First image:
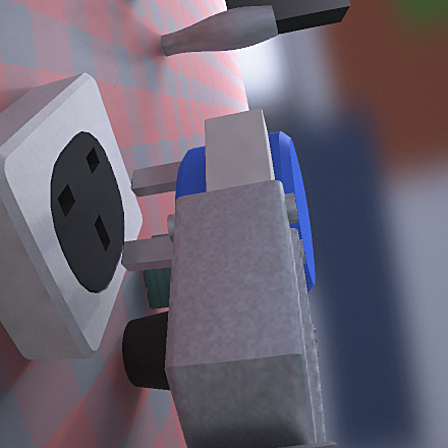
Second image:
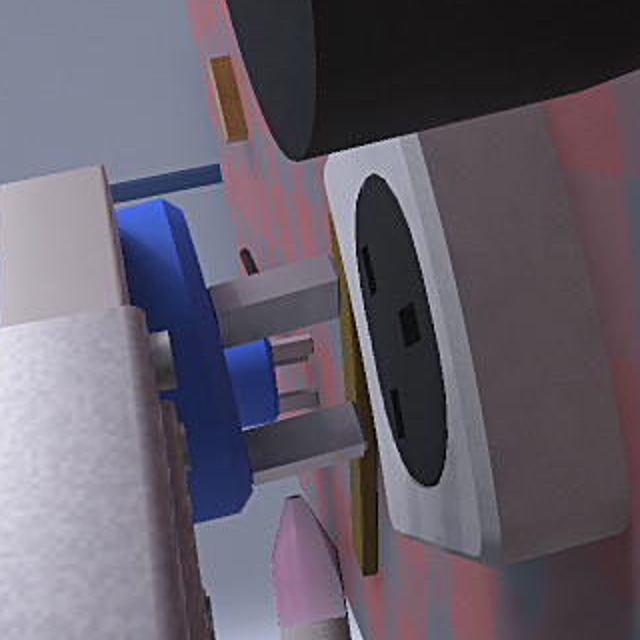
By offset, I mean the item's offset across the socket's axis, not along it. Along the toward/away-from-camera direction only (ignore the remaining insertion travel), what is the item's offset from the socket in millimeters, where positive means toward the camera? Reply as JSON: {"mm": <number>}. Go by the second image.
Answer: {"mm": 11.5}

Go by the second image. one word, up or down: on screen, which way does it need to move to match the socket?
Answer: down

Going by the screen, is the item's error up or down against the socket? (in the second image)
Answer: The error is up on the screen.

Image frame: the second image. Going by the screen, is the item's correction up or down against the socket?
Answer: The correction is down on the screen.

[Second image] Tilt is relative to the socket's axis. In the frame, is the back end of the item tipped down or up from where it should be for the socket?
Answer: down
